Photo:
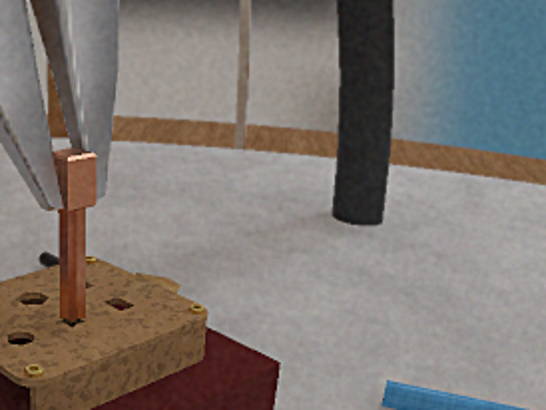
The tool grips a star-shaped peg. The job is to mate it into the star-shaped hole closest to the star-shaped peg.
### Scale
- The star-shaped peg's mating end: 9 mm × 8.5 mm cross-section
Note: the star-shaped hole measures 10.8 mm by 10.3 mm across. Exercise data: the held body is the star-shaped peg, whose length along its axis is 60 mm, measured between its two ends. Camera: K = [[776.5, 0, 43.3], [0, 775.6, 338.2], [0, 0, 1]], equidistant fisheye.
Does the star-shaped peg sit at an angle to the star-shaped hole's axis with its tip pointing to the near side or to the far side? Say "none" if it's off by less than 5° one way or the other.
none

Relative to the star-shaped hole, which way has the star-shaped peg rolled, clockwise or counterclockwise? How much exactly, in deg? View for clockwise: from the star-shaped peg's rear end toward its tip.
Hard to tell from this view: somewhere between 21° clockwise and 16° counterclockwise. I'd look again from closer, or from another side.

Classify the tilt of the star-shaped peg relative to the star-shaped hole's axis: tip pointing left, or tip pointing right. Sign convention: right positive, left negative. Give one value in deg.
0

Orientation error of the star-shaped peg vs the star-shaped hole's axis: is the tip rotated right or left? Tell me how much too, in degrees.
0°

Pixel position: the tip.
[72, 316]

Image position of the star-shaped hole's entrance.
[71, 320]

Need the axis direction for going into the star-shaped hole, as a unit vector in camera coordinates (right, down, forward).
[0.02, 0.89, 0.46]

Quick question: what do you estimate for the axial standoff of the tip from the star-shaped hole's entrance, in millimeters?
1.5 mm

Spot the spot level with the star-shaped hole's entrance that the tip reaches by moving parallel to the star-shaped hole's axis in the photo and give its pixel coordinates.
[72, 320]

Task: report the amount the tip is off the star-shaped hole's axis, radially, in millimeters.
0.4 mm
